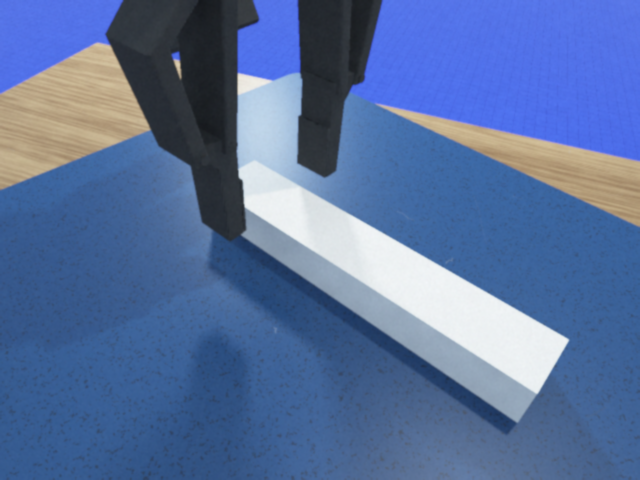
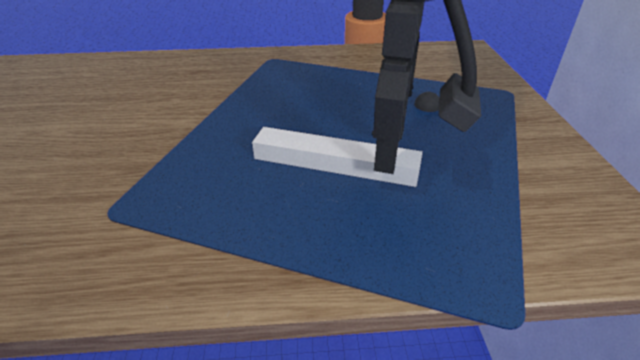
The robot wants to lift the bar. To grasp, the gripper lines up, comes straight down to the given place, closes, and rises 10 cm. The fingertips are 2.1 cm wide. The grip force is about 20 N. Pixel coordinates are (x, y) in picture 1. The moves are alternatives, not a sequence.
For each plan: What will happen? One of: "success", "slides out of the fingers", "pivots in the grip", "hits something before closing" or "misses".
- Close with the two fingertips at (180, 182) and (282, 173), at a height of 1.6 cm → slides out of the fingers
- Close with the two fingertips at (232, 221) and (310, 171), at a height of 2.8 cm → misses
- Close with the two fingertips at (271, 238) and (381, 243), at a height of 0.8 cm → hits something before closing
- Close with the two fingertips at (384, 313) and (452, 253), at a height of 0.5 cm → hits something before closing
